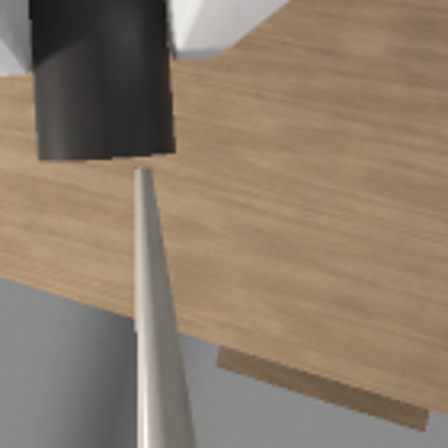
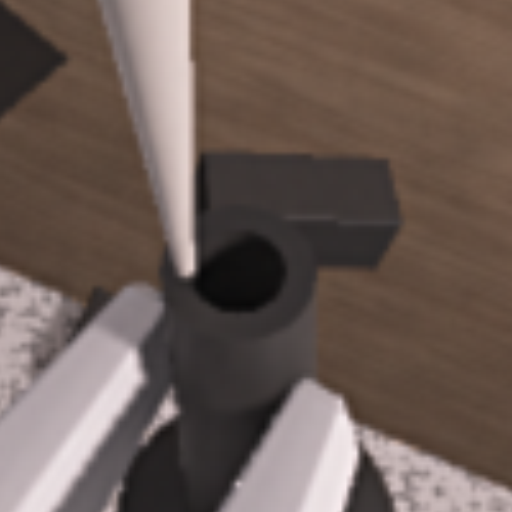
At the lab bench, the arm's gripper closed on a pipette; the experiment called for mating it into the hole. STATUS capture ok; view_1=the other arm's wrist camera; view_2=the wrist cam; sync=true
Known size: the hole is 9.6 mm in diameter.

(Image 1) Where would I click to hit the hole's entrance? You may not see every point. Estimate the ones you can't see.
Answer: (107, 156)

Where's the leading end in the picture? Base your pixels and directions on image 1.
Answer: (143, 168)

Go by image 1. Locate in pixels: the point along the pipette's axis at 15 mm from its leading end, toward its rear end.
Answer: (155, 309)

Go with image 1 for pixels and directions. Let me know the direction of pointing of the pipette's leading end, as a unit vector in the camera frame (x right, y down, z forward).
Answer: [-0.09, -0.99, 0.09]

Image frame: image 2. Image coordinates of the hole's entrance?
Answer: (237, 270)

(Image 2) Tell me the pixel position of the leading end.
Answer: (184, 268)

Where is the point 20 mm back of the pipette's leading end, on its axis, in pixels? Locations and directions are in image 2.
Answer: (164, 133)

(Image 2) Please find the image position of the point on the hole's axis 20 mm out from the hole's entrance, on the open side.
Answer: (228, 135)

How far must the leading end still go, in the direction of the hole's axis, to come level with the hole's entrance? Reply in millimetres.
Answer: 1 mm

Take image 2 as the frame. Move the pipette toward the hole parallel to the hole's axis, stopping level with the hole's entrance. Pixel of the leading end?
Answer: (185, 276)

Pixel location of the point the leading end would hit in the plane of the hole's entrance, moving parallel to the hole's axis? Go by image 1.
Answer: (142, 155)

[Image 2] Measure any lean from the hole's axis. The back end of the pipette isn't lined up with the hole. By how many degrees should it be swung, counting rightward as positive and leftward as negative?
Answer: +2°

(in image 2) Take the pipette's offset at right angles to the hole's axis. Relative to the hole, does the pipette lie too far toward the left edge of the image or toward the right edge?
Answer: It lies too far toward the left edge.

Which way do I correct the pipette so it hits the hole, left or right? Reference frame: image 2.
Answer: right
